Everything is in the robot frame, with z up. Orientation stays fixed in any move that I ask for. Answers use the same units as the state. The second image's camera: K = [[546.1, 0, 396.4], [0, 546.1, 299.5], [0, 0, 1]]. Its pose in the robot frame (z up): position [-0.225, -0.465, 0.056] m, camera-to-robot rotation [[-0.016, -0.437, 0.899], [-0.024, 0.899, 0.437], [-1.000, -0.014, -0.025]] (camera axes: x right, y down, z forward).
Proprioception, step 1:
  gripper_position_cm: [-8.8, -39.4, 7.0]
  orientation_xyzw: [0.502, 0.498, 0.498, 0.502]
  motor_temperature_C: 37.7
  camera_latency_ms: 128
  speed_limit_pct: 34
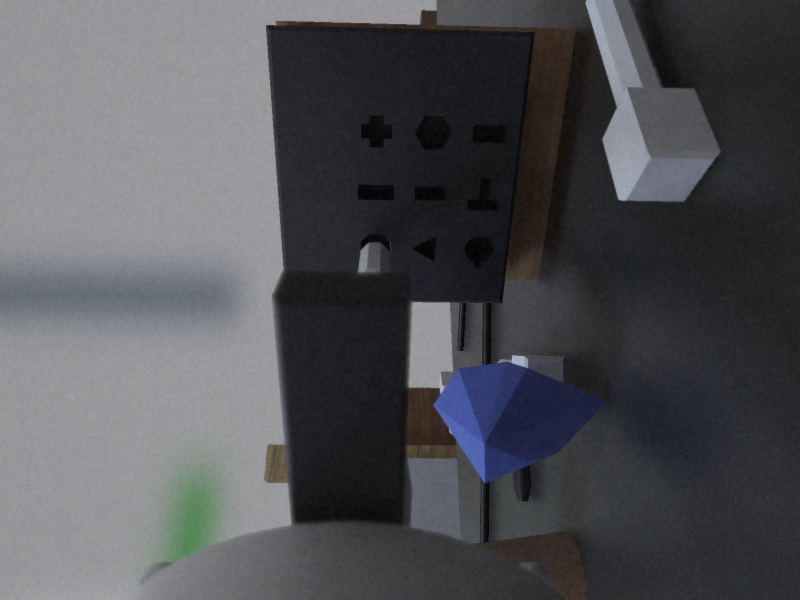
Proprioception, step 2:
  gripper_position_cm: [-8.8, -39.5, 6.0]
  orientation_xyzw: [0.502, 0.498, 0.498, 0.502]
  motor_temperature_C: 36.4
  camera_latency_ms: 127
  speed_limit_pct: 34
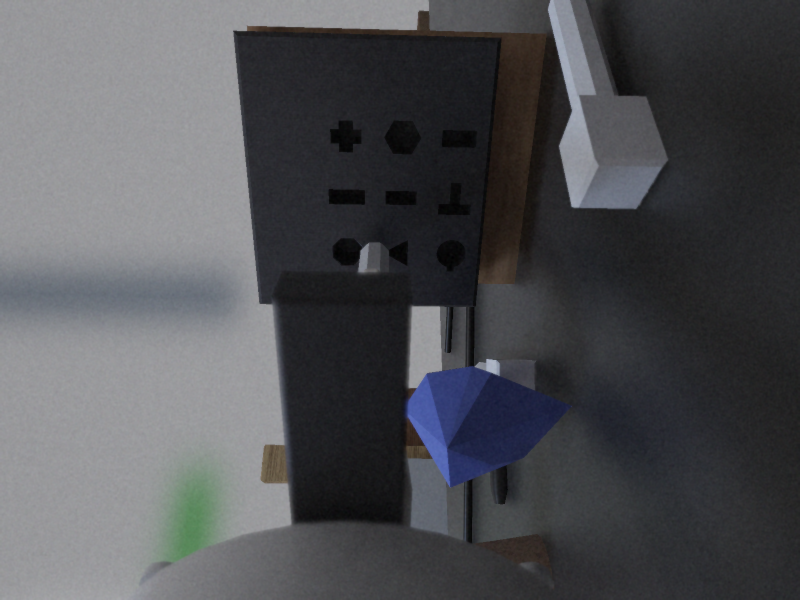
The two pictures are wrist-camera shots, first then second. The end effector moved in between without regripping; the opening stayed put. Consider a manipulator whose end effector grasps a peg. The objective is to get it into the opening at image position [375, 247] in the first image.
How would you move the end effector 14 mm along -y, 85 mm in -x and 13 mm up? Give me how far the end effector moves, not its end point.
[-8.5, -1.4, 1.3]

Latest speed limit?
34%

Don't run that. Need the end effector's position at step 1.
[-8.8, -39.4, 7.0]
